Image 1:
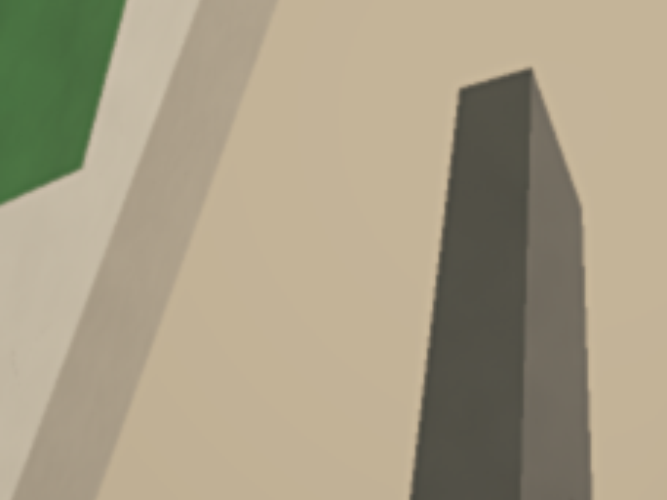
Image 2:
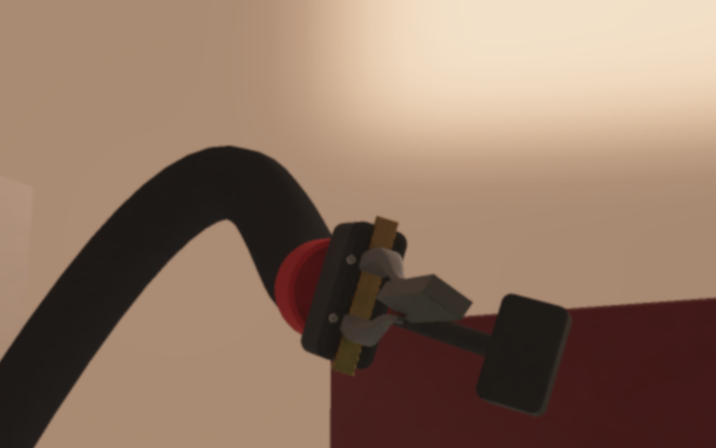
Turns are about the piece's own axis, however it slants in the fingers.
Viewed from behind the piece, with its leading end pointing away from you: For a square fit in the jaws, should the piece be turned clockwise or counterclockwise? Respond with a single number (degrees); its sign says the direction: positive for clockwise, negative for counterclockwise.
19

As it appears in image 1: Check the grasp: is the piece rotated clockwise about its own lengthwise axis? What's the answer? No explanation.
No

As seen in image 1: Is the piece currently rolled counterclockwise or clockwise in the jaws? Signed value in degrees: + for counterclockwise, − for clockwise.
19
